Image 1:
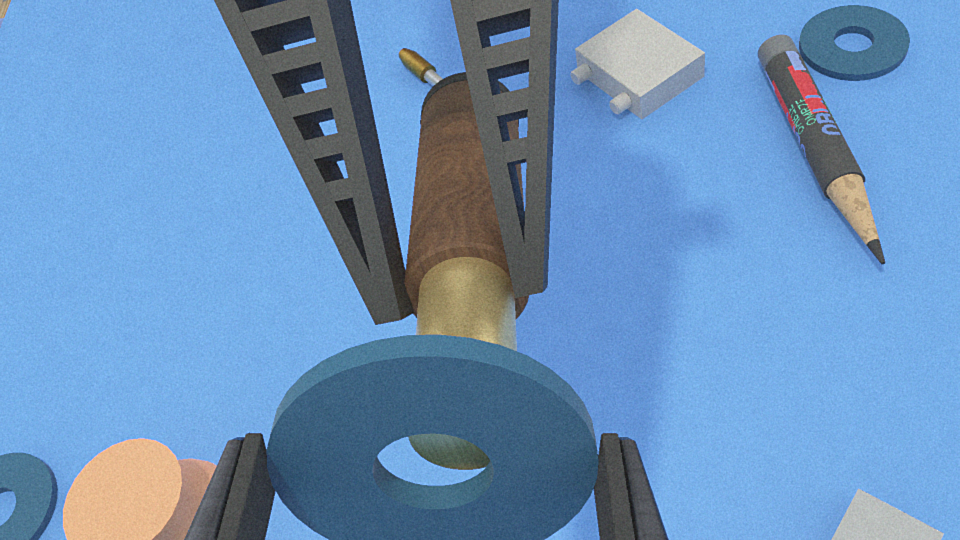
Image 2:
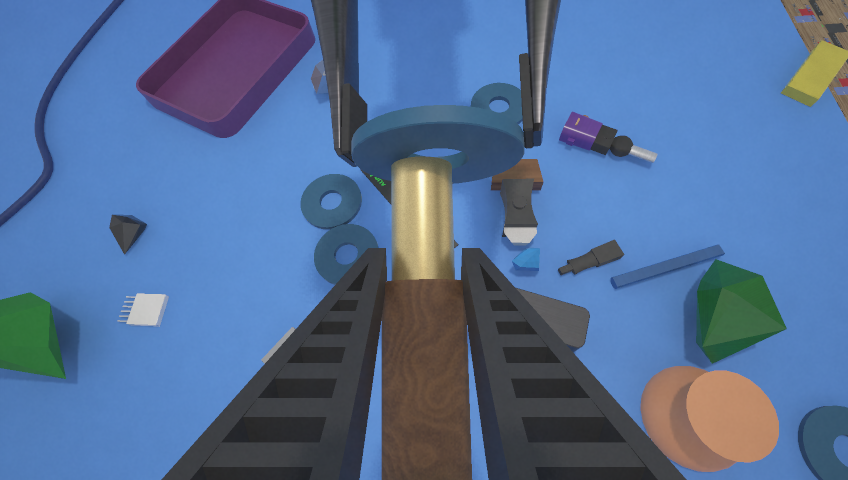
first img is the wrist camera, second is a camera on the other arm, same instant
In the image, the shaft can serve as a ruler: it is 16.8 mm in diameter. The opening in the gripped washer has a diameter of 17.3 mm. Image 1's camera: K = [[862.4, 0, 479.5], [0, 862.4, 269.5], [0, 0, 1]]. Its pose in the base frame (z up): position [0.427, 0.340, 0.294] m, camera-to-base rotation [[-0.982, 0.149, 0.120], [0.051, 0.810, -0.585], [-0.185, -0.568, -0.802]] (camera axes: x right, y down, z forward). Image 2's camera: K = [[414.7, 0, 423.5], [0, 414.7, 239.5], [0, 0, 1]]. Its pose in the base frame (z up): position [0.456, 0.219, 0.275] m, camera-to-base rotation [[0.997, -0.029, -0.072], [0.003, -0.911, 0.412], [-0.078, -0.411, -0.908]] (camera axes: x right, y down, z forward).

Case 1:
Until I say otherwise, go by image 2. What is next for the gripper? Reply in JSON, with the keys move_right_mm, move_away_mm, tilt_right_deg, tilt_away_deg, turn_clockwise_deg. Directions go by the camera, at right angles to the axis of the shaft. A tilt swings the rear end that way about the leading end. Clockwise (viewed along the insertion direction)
{"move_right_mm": -4.5, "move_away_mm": 0.1, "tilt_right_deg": 0, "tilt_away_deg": 0, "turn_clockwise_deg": 0}
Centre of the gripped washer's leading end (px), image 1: (434, 449)
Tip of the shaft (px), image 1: (464, 434)
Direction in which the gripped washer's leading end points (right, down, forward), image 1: [0.00, -0.63, 0.77]
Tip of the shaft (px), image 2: (421, 167)
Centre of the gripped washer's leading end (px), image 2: (437, 160)
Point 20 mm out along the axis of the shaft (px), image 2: (420, 100)
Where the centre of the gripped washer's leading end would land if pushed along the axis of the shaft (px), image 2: (437, 166)
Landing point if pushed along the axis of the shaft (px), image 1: (434, 439)
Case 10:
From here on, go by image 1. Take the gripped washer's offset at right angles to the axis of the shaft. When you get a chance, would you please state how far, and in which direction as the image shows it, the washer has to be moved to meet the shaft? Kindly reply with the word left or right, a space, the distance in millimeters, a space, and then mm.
right 4.4 mm
